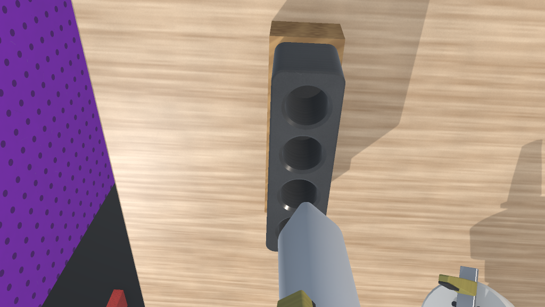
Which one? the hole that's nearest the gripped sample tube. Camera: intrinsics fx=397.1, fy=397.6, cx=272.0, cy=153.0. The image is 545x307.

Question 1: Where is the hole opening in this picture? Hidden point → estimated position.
(306, 107)

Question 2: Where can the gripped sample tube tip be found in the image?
(305, 207)

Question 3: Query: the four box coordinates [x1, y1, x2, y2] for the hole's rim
[284, 87, 329, 126]

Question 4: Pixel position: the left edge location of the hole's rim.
(284, 108)

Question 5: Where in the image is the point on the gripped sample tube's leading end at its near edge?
(305, 201)

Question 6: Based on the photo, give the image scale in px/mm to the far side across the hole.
1.5

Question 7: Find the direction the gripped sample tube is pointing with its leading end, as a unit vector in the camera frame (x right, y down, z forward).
[0.00, -0.46, 0.89]

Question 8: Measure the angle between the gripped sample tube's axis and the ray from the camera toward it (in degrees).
35.5 deg

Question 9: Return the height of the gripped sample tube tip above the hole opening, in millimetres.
86.2 mm

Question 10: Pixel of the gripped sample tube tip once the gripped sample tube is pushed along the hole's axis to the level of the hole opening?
(302, 110)

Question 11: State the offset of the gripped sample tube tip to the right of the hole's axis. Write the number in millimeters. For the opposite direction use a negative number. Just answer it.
-3.0

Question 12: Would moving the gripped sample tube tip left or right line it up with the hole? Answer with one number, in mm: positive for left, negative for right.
-3.0

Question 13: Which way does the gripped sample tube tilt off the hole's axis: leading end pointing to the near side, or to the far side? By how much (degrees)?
Far side, 6.6 deg

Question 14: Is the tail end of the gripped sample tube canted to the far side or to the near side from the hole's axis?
Near side

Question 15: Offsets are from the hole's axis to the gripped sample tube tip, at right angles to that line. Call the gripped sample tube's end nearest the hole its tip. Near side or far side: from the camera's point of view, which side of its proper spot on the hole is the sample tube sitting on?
Far side

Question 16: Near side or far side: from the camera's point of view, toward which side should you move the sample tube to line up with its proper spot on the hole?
Near side

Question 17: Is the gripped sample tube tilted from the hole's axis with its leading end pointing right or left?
Left
